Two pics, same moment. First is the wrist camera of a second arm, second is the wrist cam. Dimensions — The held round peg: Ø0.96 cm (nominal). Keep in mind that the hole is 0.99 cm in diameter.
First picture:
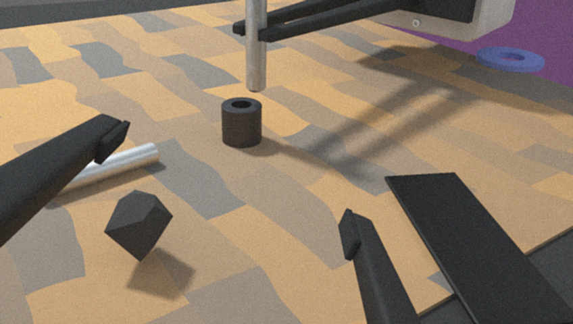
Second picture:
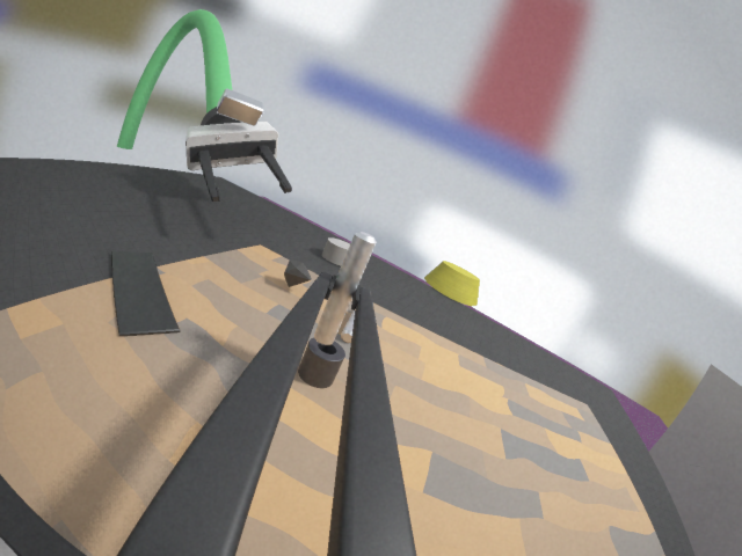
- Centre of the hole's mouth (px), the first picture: [241, 104]
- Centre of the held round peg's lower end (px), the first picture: [255, 90]
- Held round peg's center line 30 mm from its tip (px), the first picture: [256, 27]
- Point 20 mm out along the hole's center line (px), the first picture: [241, 64]
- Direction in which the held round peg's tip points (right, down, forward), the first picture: [-0.03, 0.88, 0.48]
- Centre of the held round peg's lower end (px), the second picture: [322, 341]
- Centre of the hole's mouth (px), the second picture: [327, 348]
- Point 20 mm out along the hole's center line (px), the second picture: [341, 314]
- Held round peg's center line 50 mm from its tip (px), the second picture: [363, 241]
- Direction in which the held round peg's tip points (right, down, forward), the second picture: [-0.39, 0.88, 0.28]
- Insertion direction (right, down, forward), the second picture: [-0.39, 0.88, 0.28]
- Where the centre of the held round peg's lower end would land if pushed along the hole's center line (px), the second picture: [318, 351]
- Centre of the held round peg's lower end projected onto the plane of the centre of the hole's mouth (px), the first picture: [255, 102]
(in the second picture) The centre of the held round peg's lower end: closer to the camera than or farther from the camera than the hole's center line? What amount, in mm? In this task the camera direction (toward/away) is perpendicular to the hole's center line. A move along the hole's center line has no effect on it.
Closer, 6.2 mm
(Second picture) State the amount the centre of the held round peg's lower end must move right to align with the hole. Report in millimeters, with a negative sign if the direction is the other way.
3.3
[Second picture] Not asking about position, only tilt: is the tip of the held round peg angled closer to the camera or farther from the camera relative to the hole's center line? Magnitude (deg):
0 degrees
